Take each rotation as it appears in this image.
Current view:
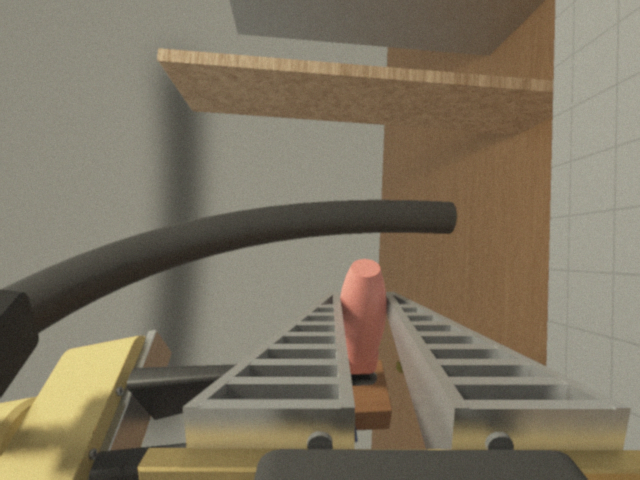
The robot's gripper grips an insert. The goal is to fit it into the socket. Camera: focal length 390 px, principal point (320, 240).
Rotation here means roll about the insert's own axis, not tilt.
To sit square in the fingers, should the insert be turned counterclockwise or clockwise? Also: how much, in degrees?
3.1 degrees clockwise

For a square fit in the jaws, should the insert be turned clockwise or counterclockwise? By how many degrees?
3.1 degrees clockwise
